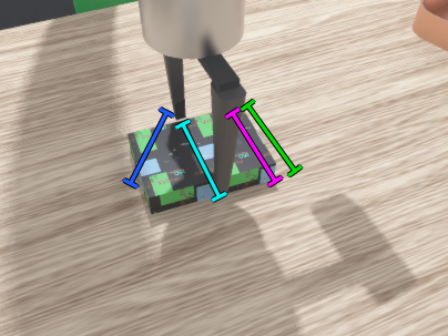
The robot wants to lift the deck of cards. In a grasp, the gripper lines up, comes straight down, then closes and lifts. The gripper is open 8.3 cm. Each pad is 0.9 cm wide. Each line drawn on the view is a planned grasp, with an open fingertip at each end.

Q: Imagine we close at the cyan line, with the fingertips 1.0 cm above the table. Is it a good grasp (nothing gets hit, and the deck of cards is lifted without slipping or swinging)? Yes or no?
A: Yes
